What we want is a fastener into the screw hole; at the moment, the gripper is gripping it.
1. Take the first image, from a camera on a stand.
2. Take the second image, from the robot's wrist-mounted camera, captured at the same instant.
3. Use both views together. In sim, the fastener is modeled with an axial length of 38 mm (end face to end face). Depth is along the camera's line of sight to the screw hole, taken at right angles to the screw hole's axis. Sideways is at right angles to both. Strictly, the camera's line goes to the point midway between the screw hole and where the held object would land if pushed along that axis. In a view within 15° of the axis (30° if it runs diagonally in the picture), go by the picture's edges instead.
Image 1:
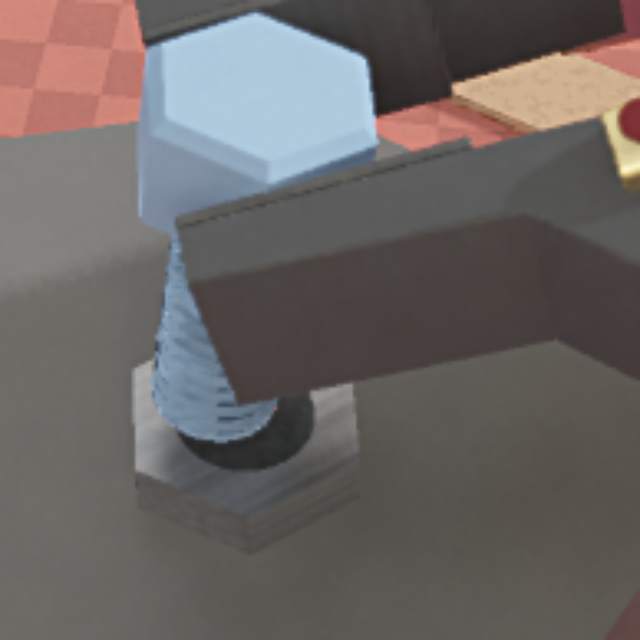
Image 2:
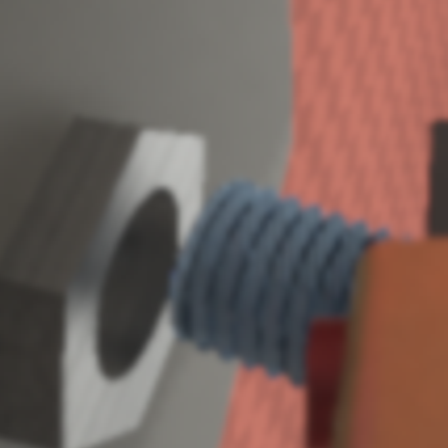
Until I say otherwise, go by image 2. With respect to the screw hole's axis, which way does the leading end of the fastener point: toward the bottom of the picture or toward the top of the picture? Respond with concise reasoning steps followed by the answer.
Leading end at (209, 257)
10 mm back along its center line: (328, 301)
If it were straight, that would be at (334, 284)
The difference has a component of 17.5 px toward the bottom of the picture
At about 15.35 px/mm, that's 17.5 / 15.35 = 1.1 mm
Its rear end leans asin(1.1 / 10) = 6° that way, so its leading end points toward the top of the picture
Final answer: up

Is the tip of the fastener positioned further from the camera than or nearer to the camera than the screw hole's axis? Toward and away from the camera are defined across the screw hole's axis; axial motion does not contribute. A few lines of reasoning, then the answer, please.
Image 2: leading end at (209, 257), screw hole at (140, 281)
Image 1: leading end at (214, 396), screw hole at (244, 414)
Let g be the gap along the axis, d the offset away from image 2's camera, and s the offset downward in image 2
s ≈ -2.5 mm
In image 2 it looks 4.5 mm out along the axis: 0.93 g + 0.38 d = 4.5
In image 1 it looks -2.9 mm across the axis (right is positive): -0.83 d + 0.55 s = -2.9
Solving: g = 4.1 mm, d = 1.8 mm
Final answer: further

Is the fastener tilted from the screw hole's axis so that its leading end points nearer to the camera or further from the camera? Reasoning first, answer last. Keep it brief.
If it were straight, the fastener would be seen about 70° from end-on
It's seen about 67° from end-on
Its rear end leans 70 - 67 = 3° nearer to the camera, so its leading end points further from the camera
Final answer: further

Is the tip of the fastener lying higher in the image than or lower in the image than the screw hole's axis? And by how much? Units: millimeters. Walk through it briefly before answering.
Leading end at (209, 257), screw hole at (140, 281)
Gap along the axis ≈ 4.1 mm
Pushed straight in, it lands at (159, 246)
Its miss has a component of 37.8 px toward the top of the picture
Scale that way ≈ 15.05 px/mm
Offset = 37.8 / 15.05 = 2.5 mm
Final answer: higher, 2.5 mm
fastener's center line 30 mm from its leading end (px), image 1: (251, 157)
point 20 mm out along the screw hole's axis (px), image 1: (245, 273)
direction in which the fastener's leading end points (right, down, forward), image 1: [-0.12, 0.75, 0.65]
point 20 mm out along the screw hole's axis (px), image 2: (399, 339)
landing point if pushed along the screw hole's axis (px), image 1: (214, 424)
